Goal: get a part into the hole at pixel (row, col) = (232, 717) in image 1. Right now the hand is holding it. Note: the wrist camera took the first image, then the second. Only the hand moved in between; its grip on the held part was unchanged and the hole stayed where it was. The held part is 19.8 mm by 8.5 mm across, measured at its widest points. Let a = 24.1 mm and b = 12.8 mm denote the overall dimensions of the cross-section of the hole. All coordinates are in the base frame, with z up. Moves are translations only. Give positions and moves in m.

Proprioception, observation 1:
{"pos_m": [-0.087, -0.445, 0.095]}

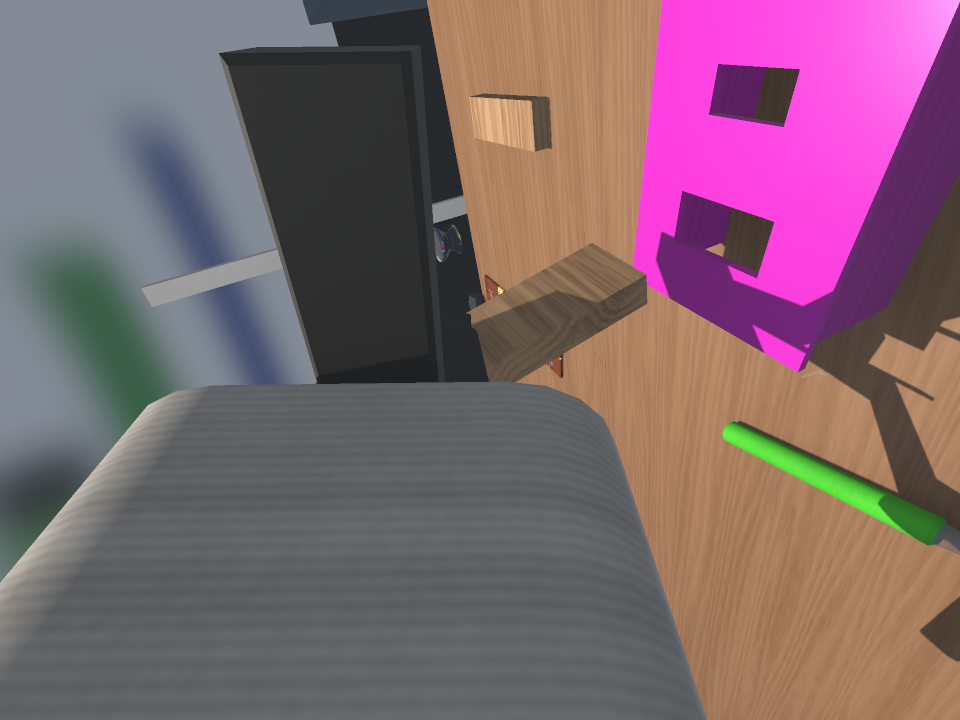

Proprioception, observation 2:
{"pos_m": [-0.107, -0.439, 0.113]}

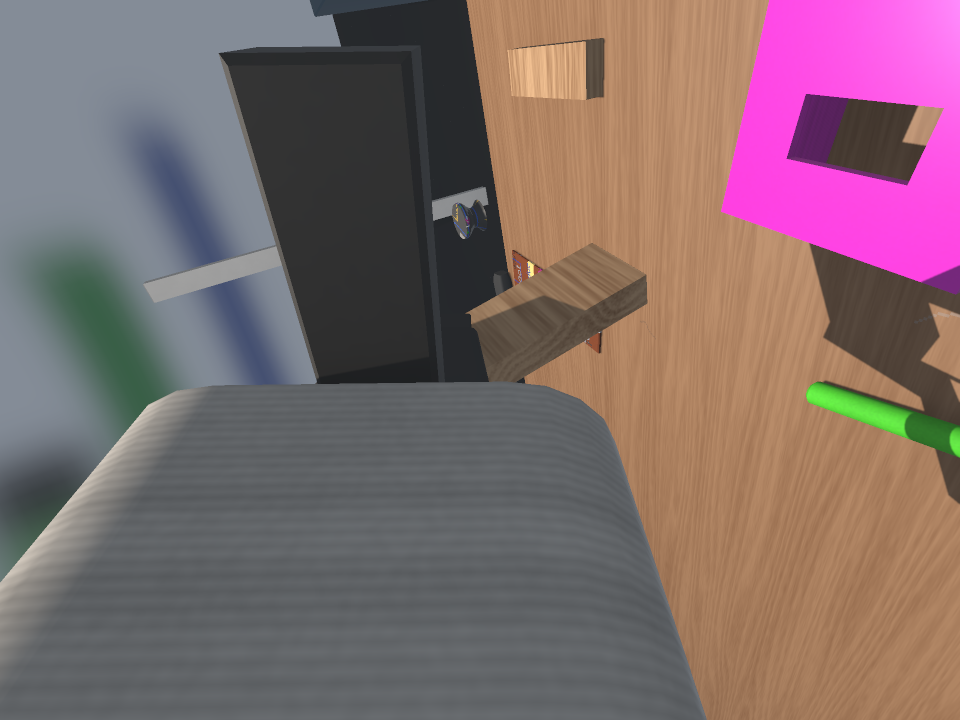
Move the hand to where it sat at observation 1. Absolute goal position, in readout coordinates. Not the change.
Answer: [-0.087, -0.445, 0.095]
